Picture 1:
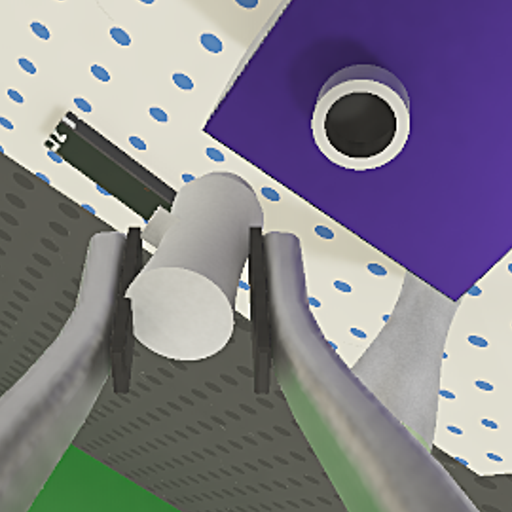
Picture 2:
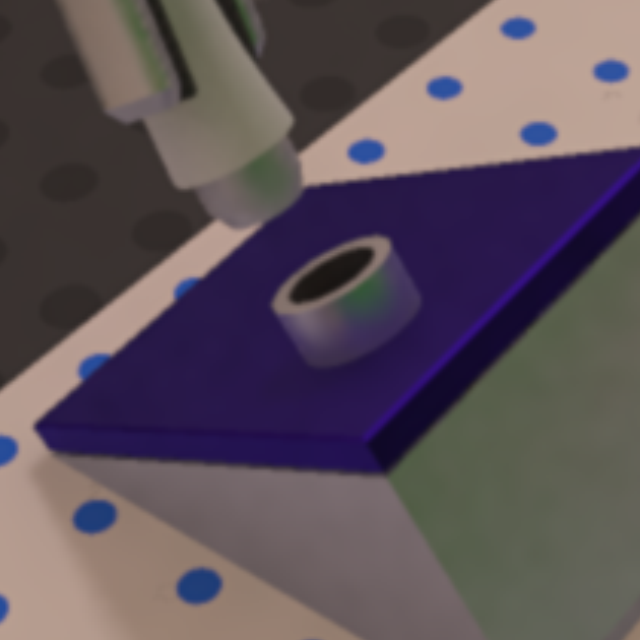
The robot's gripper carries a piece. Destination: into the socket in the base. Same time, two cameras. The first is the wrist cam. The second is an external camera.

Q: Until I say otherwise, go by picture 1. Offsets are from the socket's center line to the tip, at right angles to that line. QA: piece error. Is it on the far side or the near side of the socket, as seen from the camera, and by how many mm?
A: Far side, 11 mm

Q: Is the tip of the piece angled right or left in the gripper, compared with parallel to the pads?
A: right

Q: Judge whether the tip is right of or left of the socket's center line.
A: left

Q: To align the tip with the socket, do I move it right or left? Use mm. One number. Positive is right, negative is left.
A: 19
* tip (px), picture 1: (226,196)
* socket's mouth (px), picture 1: (360,125)
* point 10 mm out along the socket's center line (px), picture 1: (357,147)
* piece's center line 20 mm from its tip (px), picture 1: (201,257)
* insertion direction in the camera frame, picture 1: [0.20, -0.49, 0.85]
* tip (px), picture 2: (266,206)
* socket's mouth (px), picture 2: (331,275)
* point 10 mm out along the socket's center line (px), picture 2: (292,209)
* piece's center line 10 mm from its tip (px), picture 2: (221,130)
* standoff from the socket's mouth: 18 mm
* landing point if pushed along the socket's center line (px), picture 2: (345,337)
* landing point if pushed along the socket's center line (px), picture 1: (244,152)
